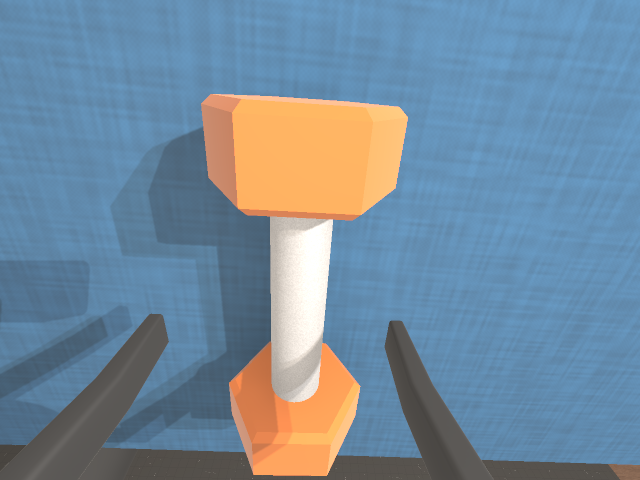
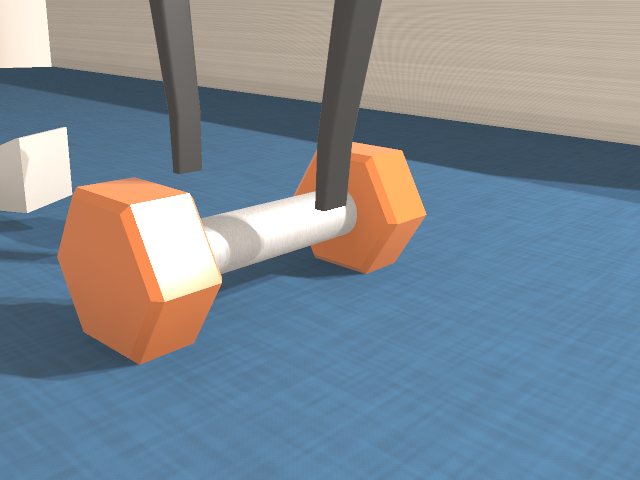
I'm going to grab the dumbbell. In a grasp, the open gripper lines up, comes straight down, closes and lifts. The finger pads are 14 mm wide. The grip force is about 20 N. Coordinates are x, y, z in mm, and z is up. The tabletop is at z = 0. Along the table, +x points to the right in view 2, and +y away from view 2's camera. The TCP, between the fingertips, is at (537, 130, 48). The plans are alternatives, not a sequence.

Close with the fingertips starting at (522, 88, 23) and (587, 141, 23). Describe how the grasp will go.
A finger hits the dumbbell on the way in.

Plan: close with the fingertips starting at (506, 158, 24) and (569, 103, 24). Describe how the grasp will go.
It's held firmly, and lifts cleanly.

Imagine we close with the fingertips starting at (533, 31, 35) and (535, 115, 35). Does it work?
No
